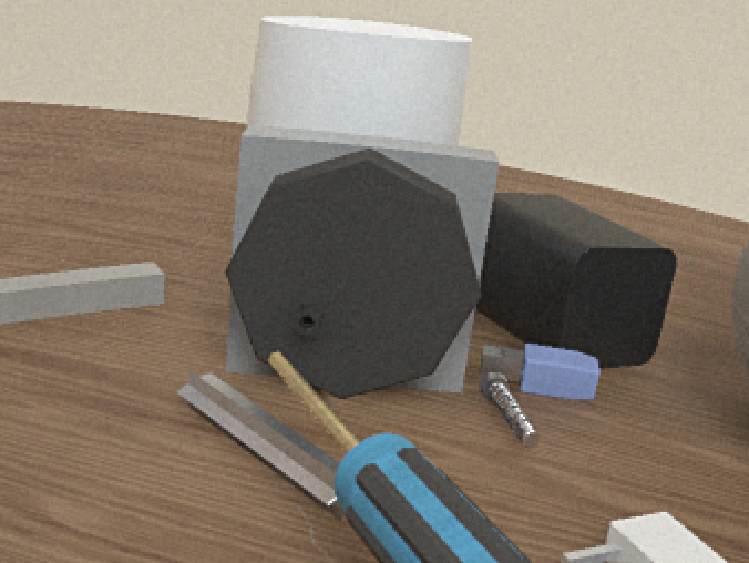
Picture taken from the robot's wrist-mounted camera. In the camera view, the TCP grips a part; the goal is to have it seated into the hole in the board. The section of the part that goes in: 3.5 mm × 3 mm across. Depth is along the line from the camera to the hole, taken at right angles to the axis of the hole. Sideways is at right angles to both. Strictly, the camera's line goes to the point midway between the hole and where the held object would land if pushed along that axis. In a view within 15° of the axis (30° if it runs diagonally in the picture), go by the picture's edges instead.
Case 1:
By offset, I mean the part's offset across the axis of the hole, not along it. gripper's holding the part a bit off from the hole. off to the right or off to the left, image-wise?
to the left
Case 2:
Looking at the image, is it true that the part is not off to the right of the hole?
Yes
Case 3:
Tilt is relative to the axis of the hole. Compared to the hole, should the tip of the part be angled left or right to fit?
Right.
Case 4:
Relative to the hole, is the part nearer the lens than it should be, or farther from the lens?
Nearer
